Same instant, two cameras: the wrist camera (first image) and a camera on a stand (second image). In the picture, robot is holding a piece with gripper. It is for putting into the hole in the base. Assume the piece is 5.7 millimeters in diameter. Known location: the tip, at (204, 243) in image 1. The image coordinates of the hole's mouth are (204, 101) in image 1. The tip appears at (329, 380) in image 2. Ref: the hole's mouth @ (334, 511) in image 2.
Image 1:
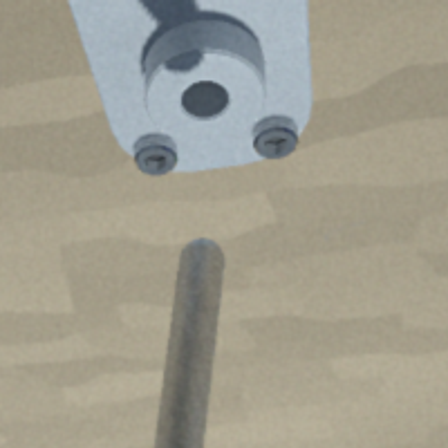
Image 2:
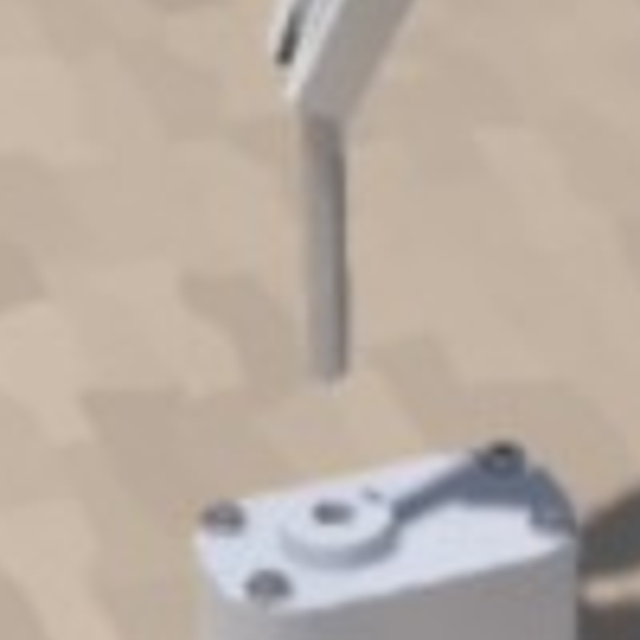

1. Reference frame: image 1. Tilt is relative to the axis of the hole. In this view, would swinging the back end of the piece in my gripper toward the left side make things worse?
Yes

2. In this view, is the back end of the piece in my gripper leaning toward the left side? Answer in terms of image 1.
Yes
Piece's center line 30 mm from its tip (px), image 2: (323, 176)
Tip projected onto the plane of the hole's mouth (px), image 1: (201, 104)
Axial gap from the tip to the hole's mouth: 21.5 mm
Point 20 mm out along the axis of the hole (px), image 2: (333, 391)
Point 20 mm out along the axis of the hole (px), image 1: (207, 230)
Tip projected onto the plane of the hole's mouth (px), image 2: (330, 510)

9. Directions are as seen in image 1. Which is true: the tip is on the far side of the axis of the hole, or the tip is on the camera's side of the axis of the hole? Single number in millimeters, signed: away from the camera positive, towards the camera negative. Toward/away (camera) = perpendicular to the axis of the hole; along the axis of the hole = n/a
0.4
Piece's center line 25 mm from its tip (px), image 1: (181, 425)
